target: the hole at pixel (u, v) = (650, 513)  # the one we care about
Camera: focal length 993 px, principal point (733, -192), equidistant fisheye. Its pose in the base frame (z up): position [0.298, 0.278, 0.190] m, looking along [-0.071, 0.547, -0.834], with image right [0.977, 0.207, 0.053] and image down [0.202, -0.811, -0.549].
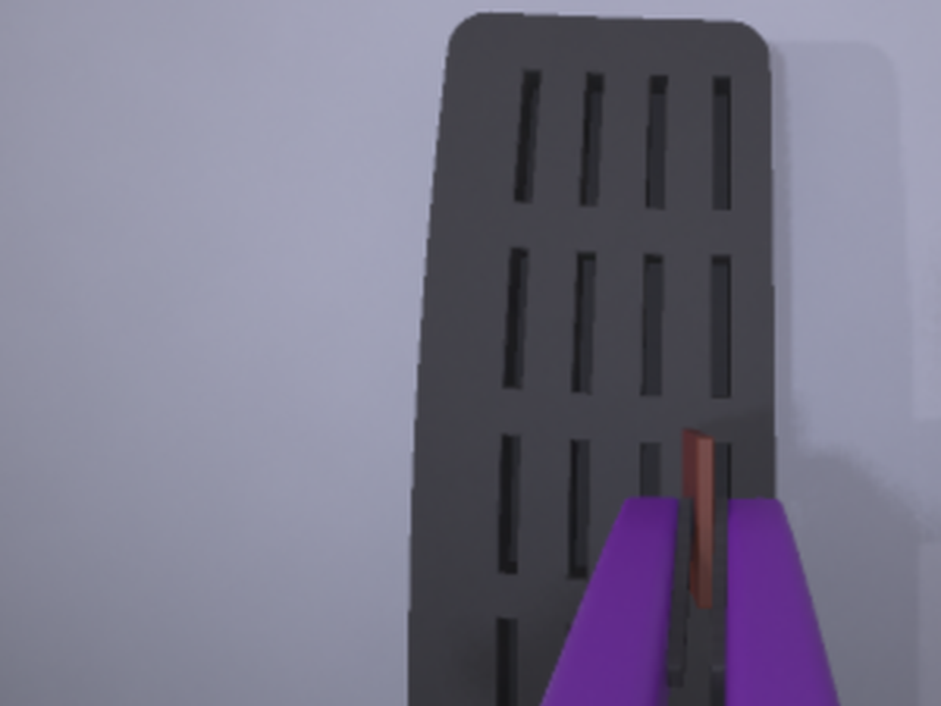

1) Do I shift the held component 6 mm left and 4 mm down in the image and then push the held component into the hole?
Not yet. Swing the held component's tail end 4° left, pivoting on its leading end. Then make that move, and push it straight in.

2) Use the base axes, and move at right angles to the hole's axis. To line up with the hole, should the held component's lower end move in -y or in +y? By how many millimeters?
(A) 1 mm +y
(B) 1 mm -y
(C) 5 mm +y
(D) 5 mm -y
D

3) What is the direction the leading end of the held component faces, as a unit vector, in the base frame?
[-0.06, -0.02, -1.00]

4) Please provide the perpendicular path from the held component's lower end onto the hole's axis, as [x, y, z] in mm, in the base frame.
[-5.2, -4.8, 0.0]

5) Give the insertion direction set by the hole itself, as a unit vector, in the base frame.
[0.00, 0.00, -1.00]

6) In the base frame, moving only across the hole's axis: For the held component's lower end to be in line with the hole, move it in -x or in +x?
-x

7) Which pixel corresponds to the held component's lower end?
(688, 499)

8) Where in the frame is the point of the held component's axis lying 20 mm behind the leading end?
(698, 513)

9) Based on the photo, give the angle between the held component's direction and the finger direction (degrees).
34°

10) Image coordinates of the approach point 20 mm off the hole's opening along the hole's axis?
(646, 529)

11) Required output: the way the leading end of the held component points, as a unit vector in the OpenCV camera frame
[-0.11, 0.55, 0.83]

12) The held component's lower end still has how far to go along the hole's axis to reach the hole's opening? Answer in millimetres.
Can't tell exactly when looking along the axis: probably 0 to 19 mm. A side view would settle it.

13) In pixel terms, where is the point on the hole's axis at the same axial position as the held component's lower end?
(649, 519)

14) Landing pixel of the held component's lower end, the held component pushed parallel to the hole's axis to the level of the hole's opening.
(687, 494)
